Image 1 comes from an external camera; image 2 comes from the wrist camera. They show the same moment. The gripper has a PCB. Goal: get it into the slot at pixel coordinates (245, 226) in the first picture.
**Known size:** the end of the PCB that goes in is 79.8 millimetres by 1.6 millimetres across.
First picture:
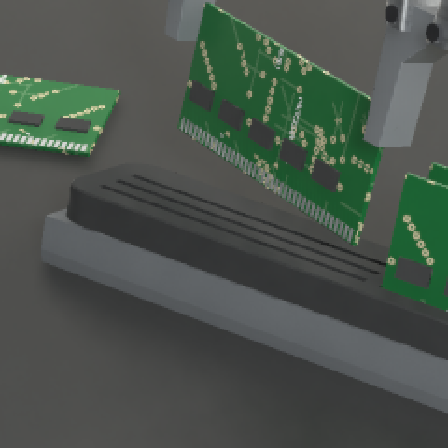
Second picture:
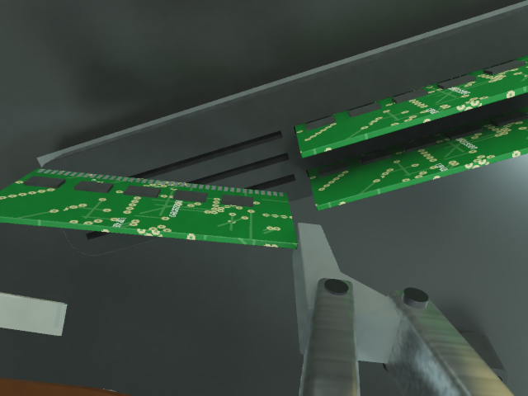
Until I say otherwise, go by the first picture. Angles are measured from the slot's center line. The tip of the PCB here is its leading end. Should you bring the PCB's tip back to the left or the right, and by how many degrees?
The right, 3°

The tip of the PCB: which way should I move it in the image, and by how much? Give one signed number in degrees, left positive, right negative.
-3°

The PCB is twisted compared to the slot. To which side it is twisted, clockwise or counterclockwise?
Clockwise

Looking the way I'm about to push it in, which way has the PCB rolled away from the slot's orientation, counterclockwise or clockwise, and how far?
Clockwise, 24°.

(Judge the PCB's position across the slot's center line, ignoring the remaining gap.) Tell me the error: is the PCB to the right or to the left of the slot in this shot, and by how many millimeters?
To the right, 2.7 millimeters

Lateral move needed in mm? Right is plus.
-2.7 mm

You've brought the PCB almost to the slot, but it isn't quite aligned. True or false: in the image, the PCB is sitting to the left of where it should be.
False

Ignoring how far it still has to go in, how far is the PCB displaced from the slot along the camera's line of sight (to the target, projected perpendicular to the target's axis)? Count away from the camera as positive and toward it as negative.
+5.6 mm

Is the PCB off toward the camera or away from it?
away

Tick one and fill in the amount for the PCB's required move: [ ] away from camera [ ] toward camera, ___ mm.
Toward camera, 5.6 mm
